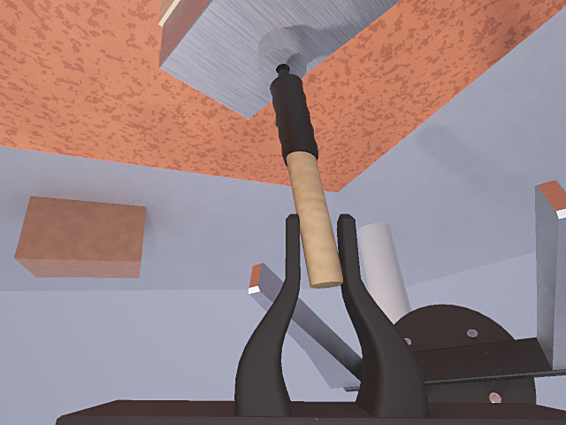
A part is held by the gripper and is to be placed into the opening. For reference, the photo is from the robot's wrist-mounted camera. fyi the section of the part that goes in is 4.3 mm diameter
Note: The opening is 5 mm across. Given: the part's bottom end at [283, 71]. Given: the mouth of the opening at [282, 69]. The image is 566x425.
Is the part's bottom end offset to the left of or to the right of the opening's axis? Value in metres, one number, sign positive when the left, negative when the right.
0.0000
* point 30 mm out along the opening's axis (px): [290, 137]
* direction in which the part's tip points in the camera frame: [-0.15, -0.91, 0.39]

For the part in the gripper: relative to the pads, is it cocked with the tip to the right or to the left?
left

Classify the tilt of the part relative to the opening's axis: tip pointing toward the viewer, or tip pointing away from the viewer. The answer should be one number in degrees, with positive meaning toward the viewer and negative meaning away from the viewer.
1

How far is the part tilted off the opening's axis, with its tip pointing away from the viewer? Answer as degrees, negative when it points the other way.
-1

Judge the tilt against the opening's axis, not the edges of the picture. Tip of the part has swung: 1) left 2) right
1

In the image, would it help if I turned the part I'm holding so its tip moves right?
Yes
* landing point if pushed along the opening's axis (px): [282, 69]
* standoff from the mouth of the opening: 0.0014 m
